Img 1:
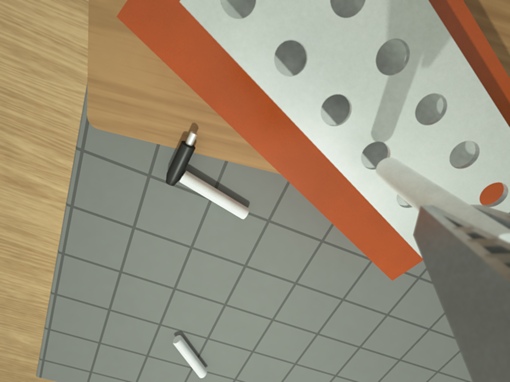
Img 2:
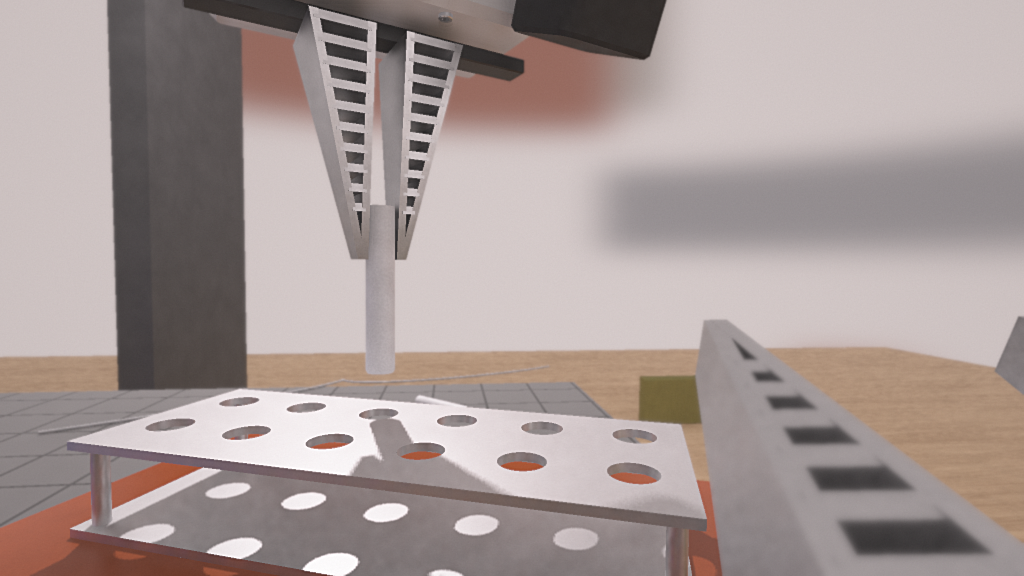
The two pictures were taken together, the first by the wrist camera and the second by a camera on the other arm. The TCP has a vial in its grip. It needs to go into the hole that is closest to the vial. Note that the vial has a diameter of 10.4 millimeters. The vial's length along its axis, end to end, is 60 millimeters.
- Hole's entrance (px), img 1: (375, 155)
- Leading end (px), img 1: (387, 168)
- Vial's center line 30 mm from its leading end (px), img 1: (426, 197)
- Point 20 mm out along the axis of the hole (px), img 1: (395, 169)
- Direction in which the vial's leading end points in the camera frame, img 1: [0.00, -0.40, 0.92]
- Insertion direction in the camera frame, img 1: [0.00, -0.40, 0.92]
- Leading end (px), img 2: (380, 372)
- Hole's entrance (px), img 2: (378, 413)
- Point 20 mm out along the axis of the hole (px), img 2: (378, 359)
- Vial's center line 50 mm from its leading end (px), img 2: (380, 235)
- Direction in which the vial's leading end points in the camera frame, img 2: [-0.01, 1.00, 0.05]
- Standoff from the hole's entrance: 15.1 mm
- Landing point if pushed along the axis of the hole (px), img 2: (380, 412)
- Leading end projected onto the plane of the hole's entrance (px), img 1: (373, 158)
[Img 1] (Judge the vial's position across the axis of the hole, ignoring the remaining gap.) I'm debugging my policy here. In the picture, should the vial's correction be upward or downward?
Upward
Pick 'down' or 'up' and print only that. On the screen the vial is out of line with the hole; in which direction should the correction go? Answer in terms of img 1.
up
